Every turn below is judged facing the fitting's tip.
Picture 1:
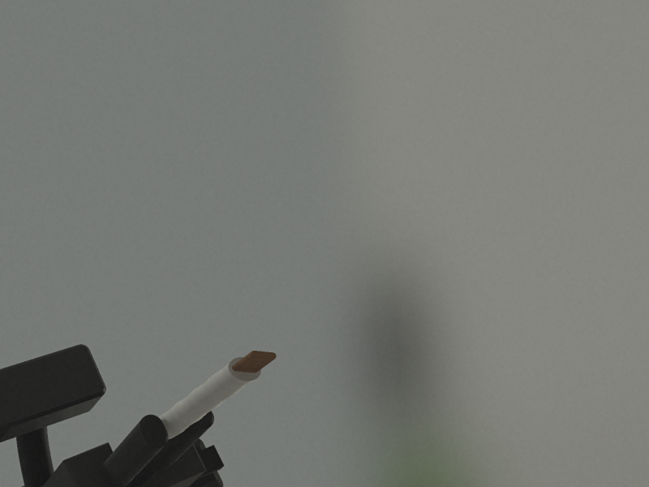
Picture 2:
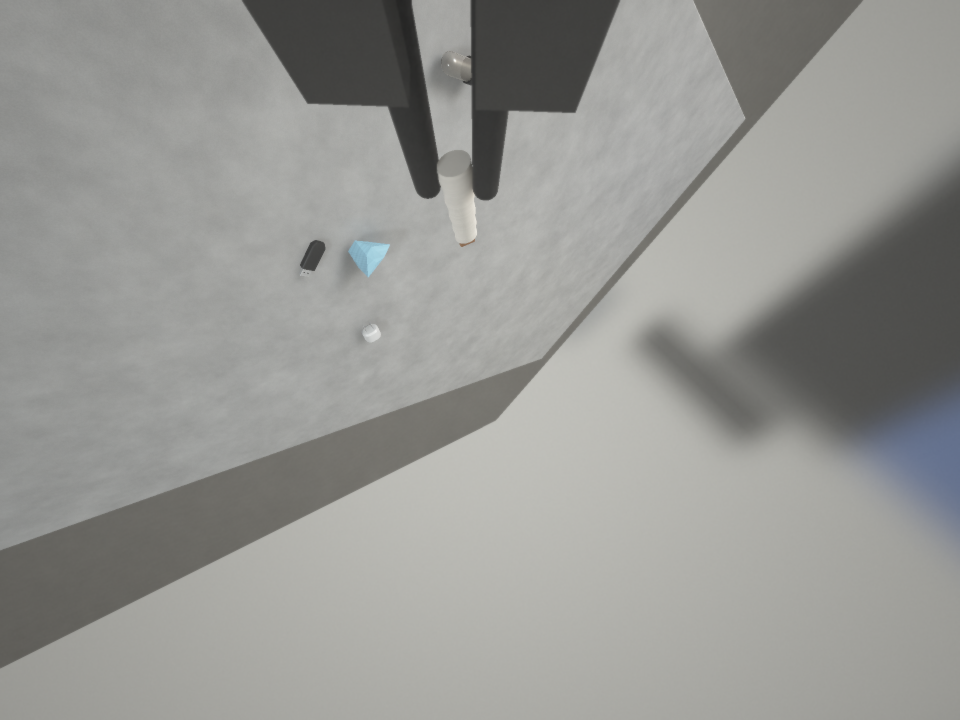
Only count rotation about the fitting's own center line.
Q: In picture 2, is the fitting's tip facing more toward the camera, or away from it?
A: Away

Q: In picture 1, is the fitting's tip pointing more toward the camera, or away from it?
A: Toward

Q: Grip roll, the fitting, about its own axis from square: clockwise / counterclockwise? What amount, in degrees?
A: Clockwise, 24°

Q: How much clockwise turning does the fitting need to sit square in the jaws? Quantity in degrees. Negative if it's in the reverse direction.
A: -24
